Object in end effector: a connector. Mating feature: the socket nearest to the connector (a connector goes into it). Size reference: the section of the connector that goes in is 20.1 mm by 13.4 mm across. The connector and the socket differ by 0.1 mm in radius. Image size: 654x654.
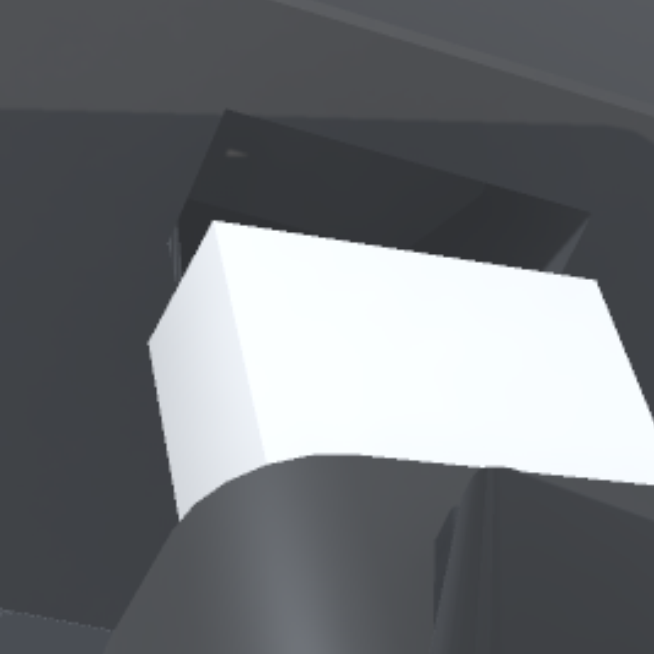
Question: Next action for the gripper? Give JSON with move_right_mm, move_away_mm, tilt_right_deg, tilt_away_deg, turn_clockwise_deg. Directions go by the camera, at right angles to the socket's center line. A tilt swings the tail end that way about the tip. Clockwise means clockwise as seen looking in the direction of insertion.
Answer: {"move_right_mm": 1.3, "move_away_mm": 1.4, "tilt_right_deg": -3, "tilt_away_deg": -13, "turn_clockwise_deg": 0}
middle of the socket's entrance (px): [363, 270]
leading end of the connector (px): [354, 344]
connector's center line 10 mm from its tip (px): [401, 515]
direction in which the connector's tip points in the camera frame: [-0.25, -0.61, 0.75]
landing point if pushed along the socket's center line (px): [335, 254]
